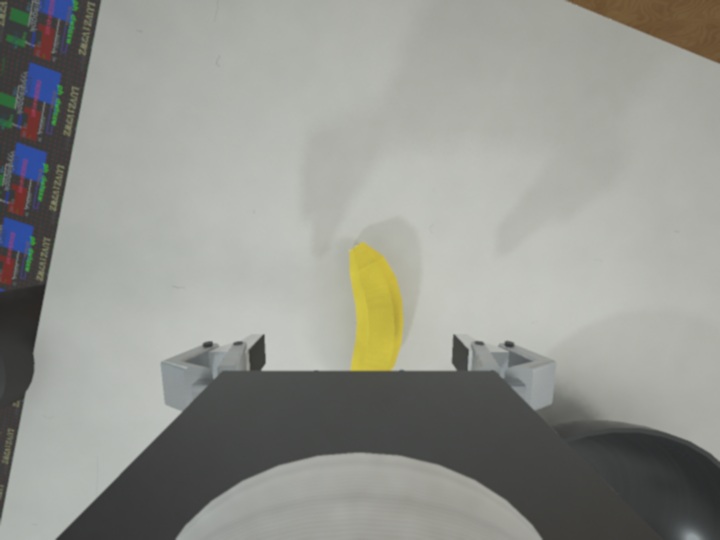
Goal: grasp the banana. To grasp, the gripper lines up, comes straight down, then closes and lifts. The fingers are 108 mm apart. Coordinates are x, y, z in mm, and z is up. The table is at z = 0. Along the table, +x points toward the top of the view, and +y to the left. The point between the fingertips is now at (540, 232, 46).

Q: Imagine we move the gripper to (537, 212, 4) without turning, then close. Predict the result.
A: It's held firmly, and lifts cleanly.

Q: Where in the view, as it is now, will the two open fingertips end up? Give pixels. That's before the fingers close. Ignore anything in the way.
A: (313, 328) and (459, 328)

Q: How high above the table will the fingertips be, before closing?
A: 4 mm

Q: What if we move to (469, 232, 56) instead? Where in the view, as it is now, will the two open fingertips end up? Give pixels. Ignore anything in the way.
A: (265, 473) and (452, 473)

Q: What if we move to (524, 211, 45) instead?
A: (303, 372) and (486, 372)
